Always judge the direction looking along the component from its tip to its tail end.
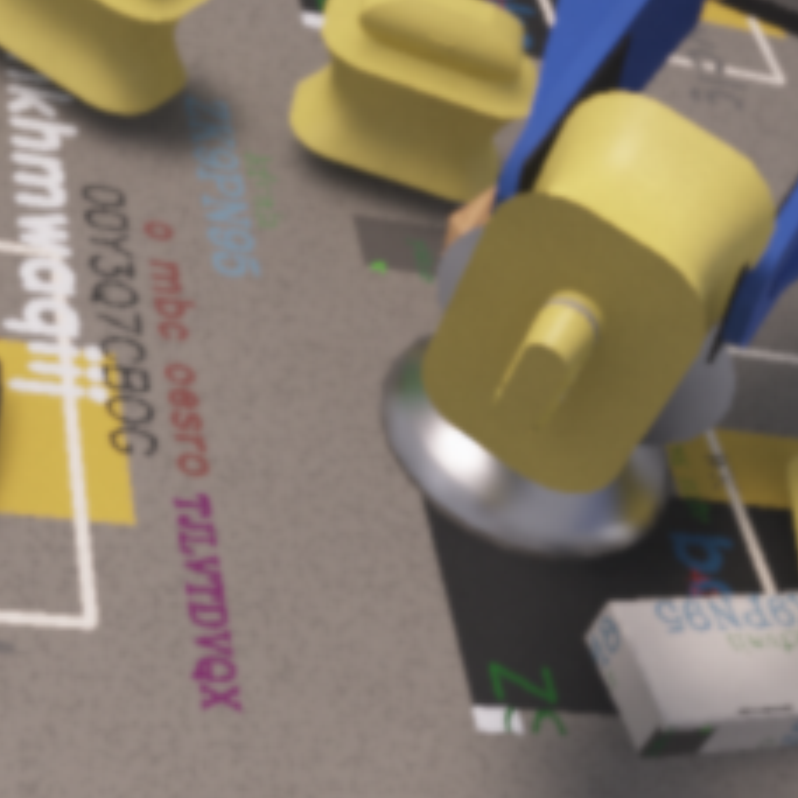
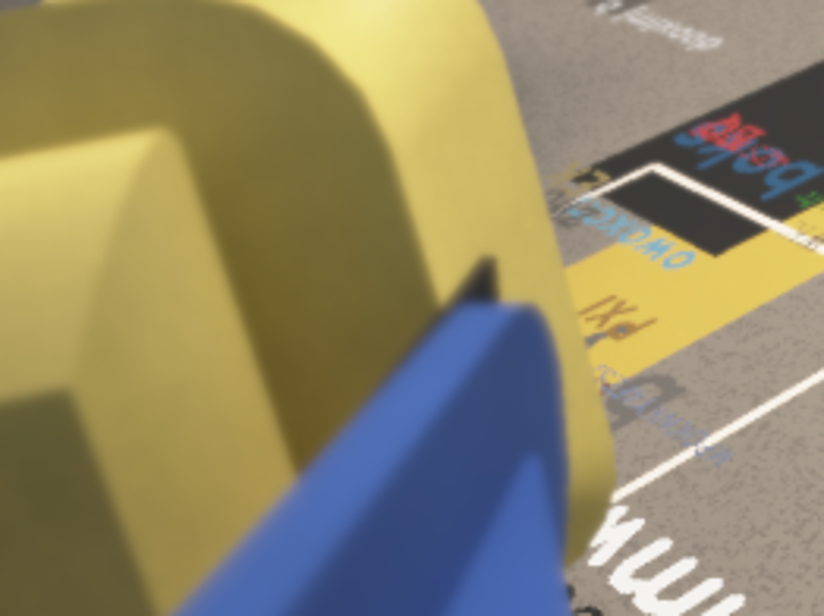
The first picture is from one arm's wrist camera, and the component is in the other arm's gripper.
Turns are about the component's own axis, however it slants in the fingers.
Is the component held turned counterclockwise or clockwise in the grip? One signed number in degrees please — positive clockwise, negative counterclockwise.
11
